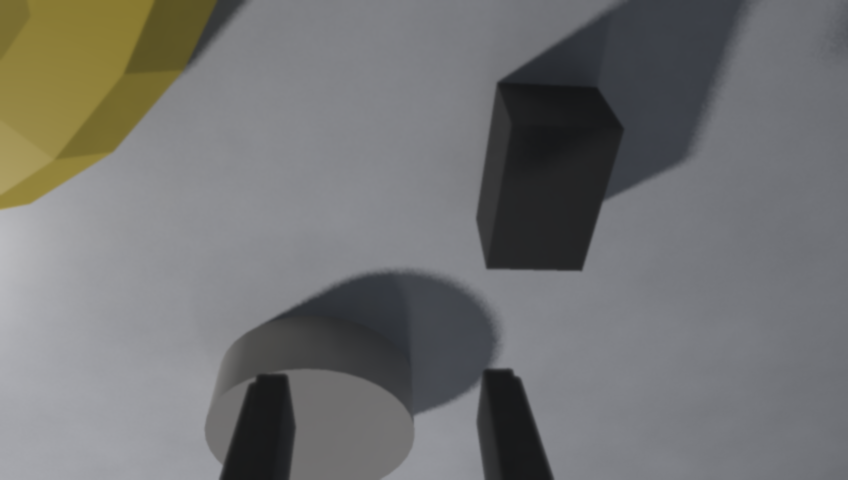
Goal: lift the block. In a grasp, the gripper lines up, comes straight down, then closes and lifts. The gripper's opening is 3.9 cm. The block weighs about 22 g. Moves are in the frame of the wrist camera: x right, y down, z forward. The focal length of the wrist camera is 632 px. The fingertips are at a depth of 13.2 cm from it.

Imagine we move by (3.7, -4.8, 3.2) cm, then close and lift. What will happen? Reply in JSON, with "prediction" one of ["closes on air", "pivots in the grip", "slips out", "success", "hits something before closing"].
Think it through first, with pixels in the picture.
Open fingertips: (460, 181) and (609, 180)
Their height above the table: 1.0 cm
Way in: clear.
The fingers overlap it by 1.3 cm from their tips.
Width at the pads: 2.5 cm
Once gripped, the pads press on it head-on.
Weight: about 22 g
Center of mass: (540, 179), 0.1 cm horizontally from the middle of where it's gripped
The pads can hold that.
Answer: {"prediction": "success"}
